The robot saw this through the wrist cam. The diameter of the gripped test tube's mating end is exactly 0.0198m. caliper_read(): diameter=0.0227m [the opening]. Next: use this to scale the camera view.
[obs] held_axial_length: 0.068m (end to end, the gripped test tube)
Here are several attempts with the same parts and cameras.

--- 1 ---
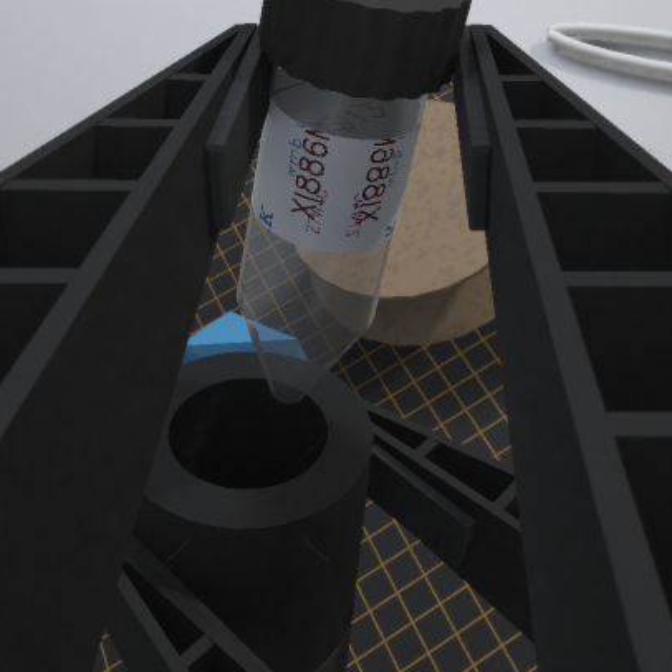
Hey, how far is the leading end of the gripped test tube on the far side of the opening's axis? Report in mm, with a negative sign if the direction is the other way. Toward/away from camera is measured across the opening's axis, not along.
+6.8

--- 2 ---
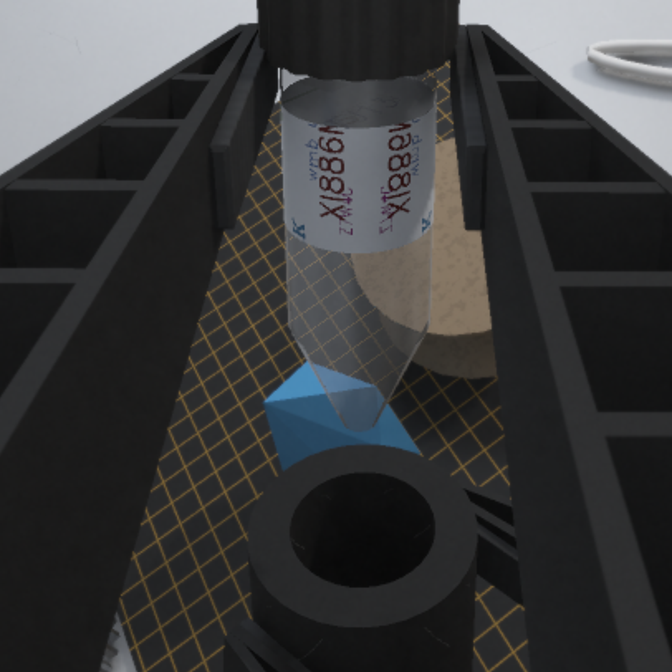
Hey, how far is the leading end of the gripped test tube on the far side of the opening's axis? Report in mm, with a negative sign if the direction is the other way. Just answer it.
-2.0

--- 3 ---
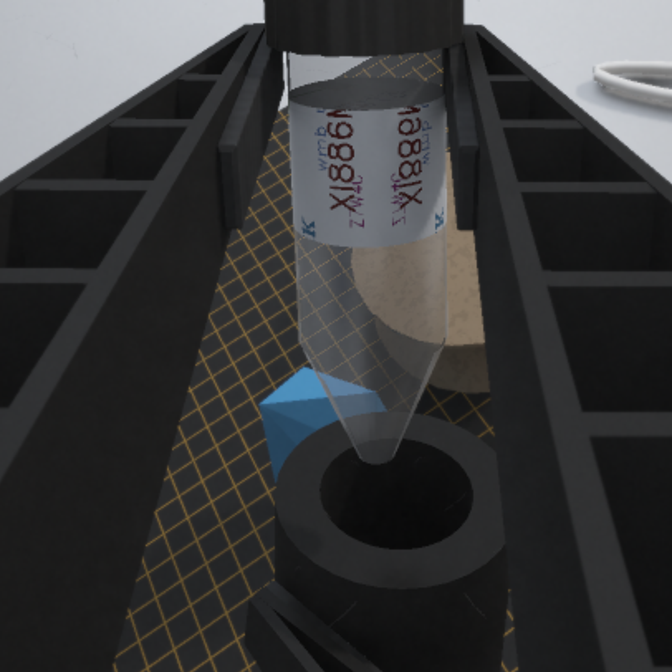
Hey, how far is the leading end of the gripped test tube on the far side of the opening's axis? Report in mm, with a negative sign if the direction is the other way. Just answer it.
-7.1

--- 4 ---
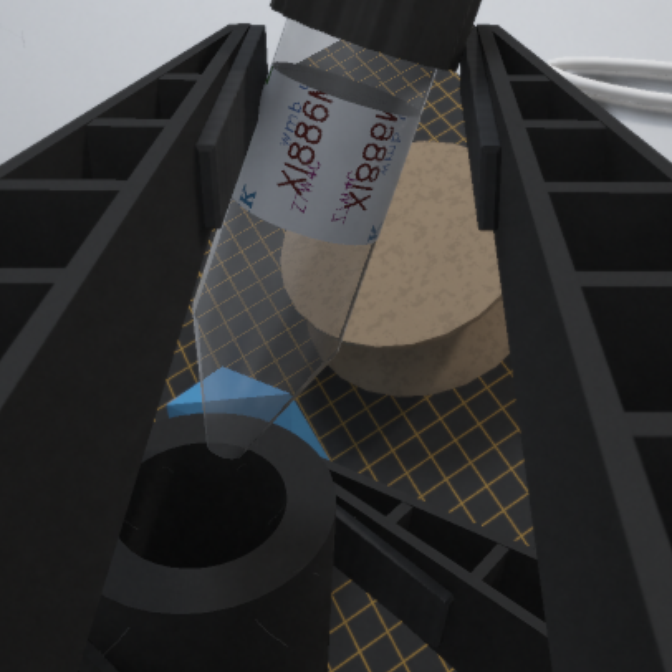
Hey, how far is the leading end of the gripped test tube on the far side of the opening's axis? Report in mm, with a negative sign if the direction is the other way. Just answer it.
+1.7

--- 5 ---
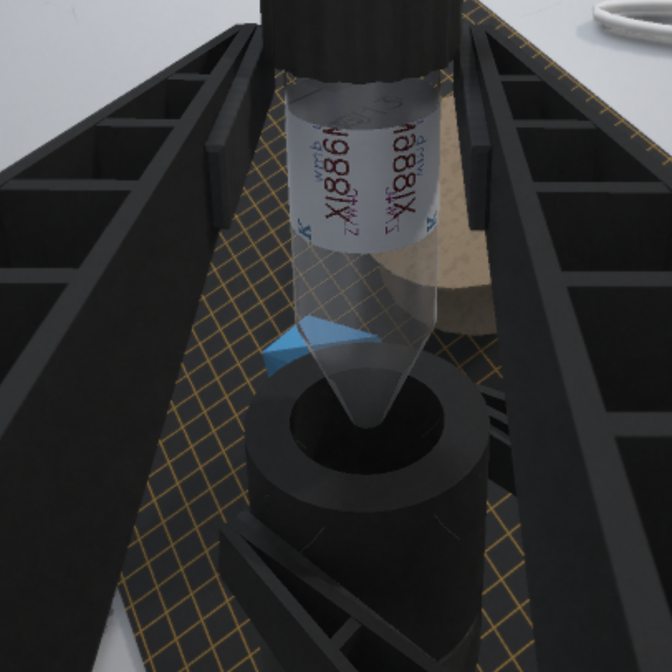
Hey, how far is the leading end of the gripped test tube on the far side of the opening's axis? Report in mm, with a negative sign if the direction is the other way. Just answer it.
0.0

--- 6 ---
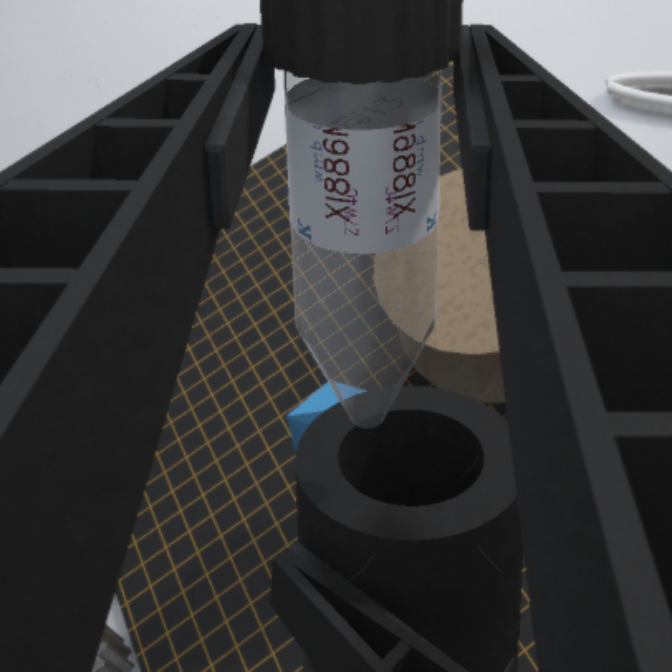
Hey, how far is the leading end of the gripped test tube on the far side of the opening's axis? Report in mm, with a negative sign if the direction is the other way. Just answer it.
-5.2

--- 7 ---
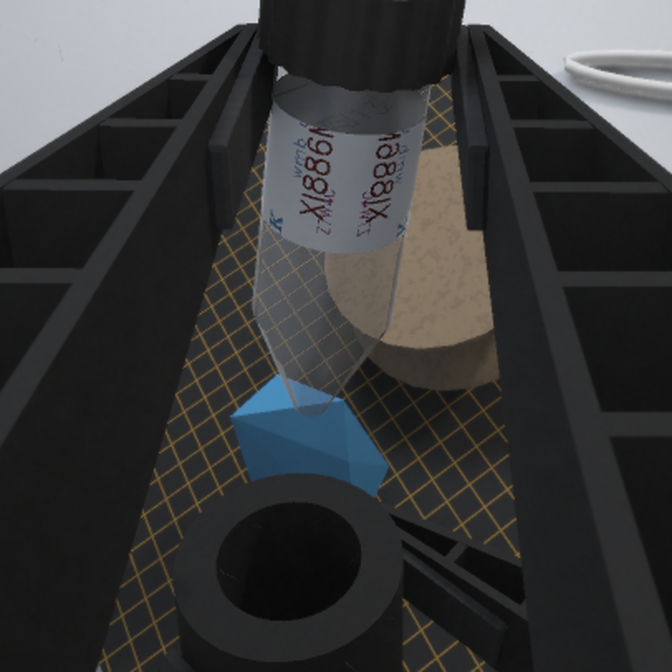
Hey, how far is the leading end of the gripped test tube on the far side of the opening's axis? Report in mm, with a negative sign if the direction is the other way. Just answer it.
+1.8

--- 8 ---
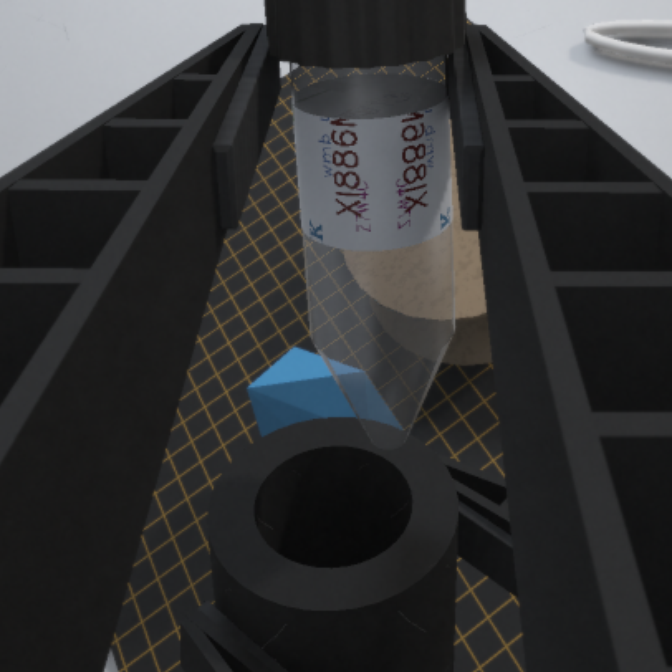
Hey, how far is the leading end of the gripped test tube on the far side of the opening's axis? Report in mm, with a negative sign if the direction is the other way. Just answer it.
+1.0
